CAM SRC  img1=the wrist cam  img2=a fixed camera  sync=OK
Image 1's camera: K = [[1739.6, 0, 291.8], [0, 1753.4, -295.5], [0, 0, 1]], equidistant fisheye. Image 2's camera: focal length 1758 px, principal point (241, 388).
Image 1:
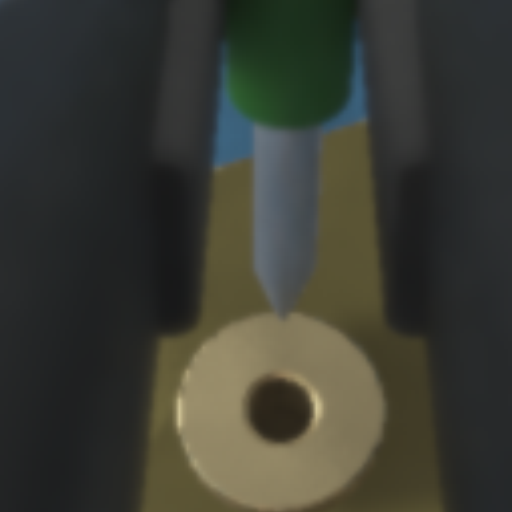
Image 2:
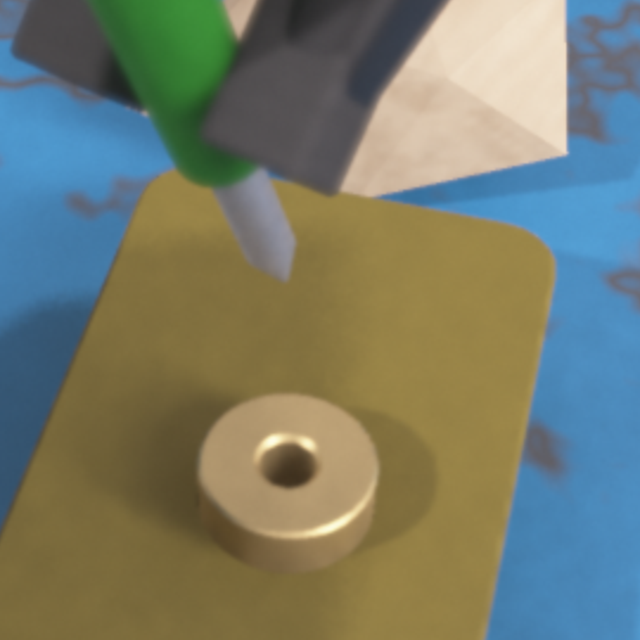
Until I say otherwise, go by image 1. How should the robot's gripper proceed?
Tilt the gripped workpiece's upper end 21.6 degrees down in the image, pivoting on its tip. Shift the gripped workpiece 0.8 mm left and 1.6 mm down in the image. Then slide it straight in.
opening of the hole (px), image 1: (280, 409)
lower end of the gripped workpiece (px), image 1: (283, 316)
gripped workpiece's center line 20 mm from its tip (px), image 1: (287, 159)
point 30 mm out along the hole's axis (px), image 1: (274, 339)
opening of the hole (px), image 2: (288, 461)
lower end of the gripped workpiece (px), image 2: (284, 278)
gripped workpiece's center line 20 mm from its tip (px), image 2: (241, 185)
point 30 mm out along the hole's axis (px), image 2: (298, 284)
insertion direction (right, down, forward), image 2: [-0.01, 0.63, 0.77]
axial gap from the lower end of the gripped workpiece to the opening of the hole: 31.8 mm
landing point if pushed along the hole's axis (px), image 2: (275, 467)
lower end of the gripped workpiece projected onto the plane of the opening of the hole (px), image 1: (288, 394)
